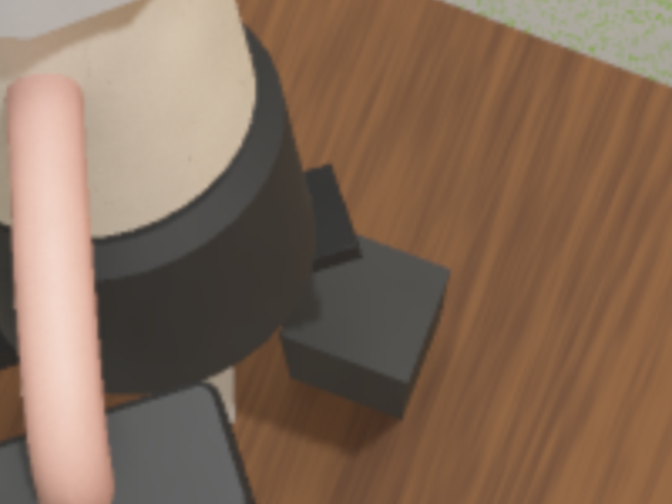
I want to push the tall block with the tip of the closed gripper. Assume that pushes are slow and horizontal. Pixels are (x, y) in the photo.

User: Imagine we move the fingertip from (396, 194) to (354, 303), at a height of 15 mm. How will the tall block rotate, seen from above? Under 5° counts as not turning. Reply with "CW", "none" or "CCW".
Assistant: CCW
